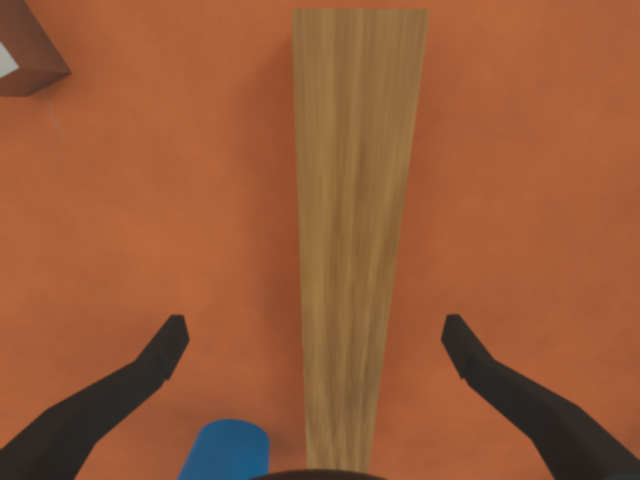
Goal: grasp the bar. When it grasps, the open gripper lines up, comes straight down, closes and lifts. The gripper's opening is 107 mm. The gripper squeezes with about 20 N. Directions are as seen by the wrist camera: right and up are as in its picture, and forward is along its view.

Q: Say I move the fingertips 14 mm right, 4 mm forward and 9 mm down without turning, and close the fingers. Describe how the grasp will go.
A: The fingers miss it, and close on air.

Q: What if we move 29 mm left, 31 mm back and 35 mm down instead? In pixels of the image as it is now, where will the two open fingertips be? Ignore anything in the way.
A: (46, 471) and (391, 468)

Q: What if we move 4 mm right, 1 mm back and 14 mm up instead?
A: (196, 295) and (455, 295)

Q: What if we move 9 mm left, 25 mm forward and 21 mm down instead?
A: (192, 355) and (404, 354)

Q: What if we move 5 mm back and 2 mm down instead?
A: (181, 335) and (448, 335)
